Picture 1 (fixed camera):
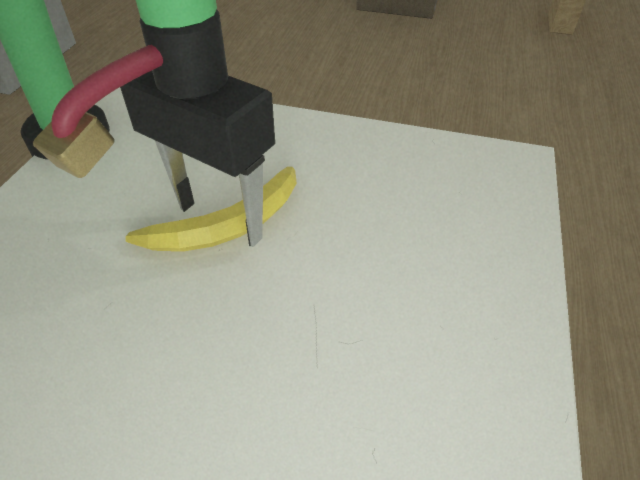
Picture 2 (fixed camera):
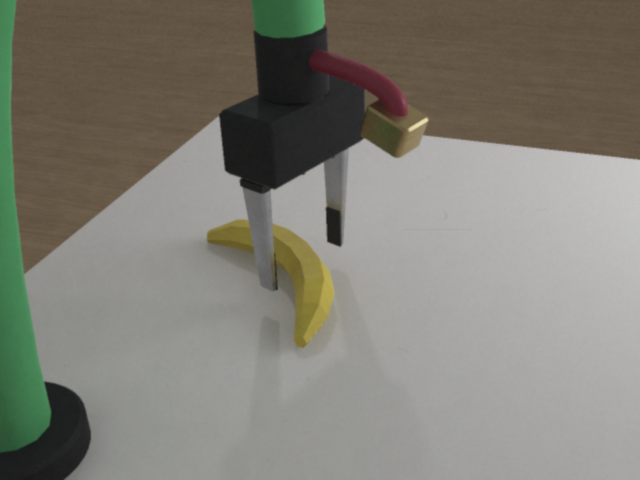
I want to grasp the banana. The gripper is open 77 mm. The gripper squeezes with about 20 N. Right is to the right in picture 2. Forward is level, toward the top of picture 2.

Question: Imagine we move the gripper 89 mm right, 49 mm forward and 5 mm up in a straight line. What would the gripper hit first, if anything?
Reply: The banana
